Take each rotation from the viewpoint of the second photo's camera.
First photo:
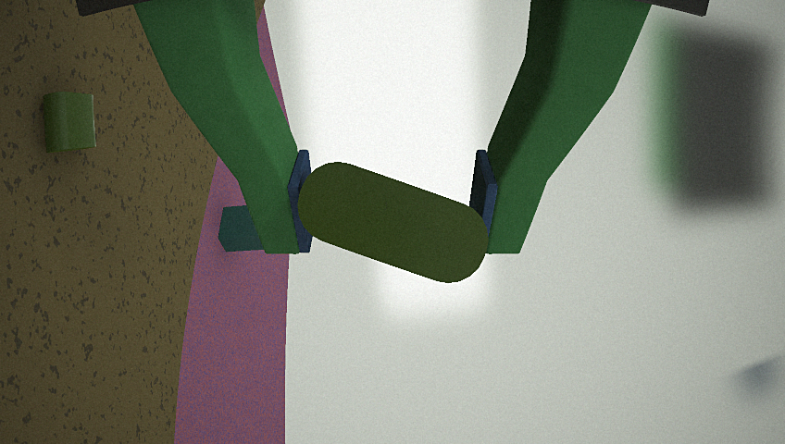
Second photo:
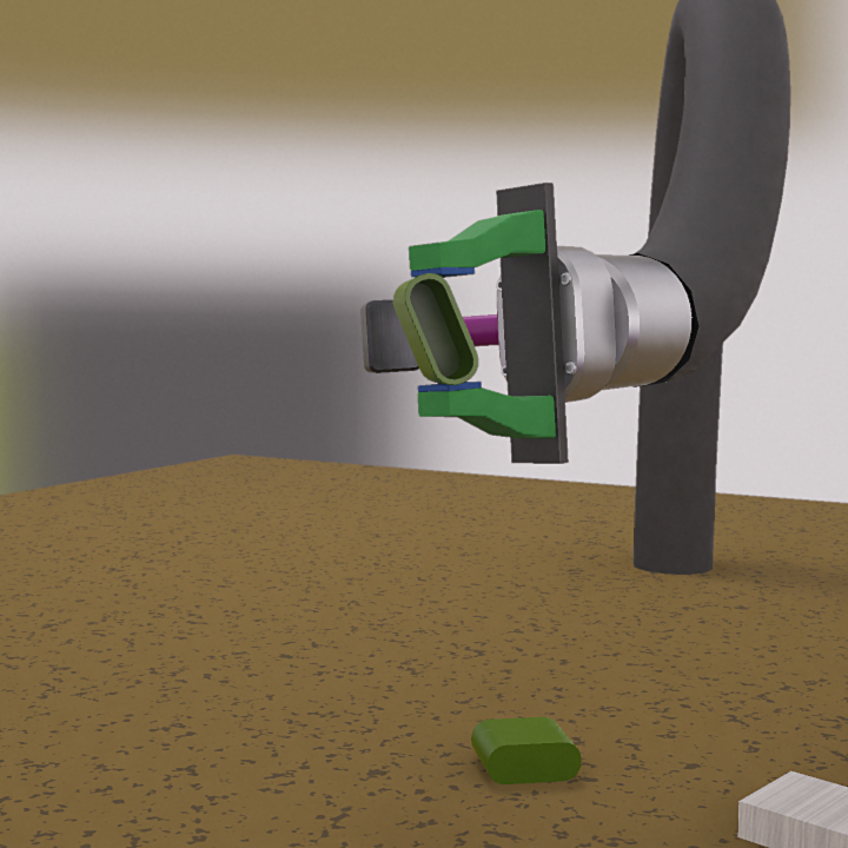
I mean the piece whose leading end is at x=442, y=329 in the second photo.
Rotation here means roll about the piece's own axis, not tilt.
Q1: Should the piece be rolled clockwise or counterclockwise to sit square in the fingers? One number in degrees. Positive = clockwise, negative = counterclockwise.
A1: 19

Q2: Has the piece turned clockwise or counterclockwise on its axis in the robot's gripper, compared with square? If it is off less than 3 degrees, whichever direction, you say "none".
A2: counterclockwise
